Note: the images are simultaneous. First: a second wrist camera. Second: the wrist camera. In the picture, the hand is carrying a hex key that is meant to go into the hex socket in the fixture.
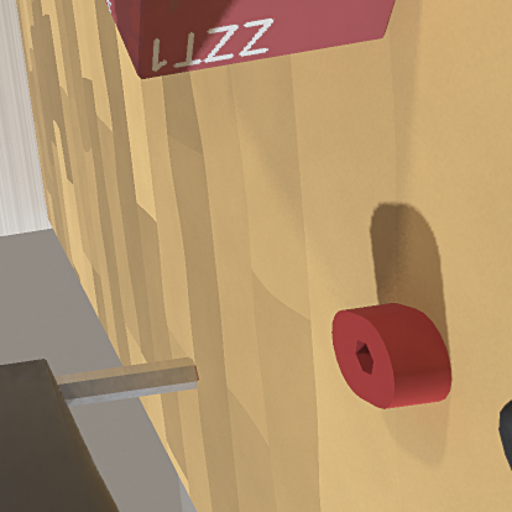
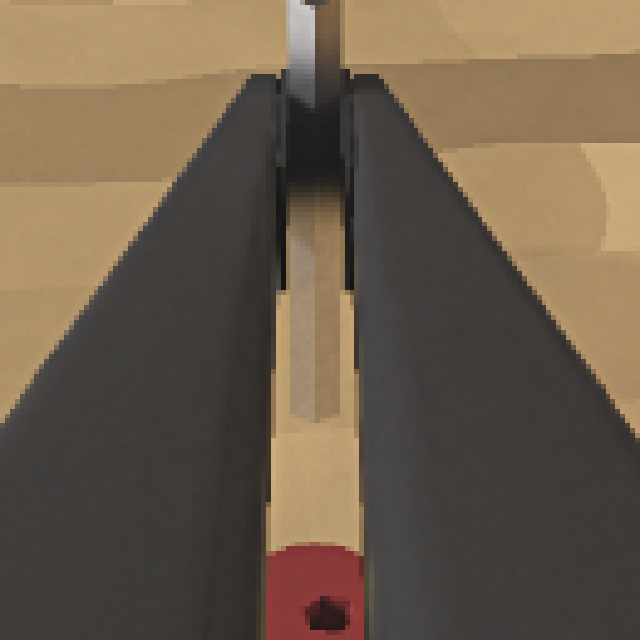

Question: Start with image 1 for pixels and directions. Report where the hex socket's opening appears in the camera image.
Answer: (364, 357)
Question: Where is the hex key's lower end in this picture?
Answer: (194, 372)
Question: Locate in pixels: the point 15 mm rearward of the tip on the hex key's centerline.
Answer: (121, 382)
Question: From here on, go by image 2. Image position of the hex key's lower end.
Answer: (315, 408)
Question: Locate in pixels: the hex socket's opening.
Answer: (330, 614)
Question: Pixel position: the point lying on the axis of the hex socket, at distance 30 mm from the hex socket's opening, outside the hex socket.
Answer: (331, 447)
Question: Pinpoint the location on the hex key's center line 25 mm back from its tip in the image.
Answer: (315, 238)
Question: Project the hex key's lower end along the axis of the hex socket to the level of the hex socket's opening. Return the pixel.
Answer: (315, 581)
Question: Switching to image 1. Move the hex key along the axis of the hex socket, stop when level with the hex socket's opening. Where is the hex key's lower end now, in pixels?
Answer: (349, 350)
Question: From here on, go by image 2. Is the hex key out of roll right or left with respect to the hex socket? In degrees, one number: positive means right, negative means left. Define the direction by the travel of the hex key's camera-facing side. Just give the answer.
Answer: -18
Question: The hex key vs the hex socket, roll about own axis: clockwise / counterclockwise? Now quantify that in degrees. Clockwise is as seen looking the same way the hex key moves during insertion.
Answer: 18 degrees clockwise
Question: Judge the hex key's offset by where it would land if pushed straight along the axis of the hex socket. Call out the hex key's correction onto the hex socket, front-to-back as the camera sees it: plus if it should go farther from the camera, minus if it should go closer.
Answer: -6 mm
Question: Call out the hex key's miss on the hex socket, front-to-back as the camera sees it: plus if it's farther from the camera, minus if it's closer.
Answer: +6 mm
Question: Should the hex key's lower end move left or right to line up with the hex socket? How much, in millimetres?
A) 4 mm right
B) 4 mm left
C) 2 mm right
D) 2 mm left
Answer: C
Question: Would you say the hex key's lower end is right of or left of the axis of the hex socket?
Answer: Left
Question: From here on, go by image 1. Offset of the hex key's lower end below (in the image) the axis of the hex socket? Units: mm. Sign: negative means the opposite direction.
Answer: -2
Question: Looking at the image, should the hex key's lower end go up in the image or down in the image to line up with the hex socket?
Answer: Down
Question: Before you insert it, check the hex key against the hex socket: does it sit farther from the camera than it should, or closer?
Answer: Farther
